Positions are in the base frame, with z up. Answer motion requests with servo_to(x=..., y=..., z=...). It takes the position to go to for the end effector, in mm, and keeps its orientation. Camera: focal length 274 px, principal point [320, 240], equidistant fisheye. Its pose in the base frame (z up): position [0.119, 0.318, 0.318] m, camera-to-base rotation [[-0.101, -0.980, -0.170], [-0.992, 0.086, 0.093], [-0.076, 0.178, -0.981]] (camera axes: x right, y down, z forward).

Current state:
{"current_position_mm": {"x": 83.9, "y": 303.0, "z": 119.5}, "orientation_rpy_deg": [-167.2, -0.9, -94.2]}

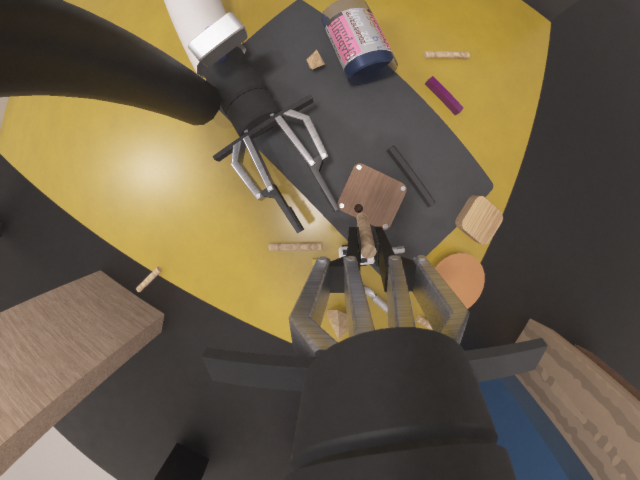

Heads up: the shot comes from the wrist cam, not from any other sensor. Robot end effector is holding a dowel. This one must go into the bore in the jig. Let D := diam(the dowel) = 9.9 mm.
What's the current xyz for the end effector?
{"x": 83.9, "y": 303.0, "z": 119.5}

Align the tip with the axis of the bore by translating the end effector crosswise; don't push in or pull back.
servo_to(x=87.1, y=300.9, z=119.5)

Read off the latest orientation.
[-167.2, -0.9, -94.2]

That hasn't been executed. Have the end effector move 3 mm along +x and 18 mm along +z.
servo_to(x=86.9, y=303.0, z=137.5)
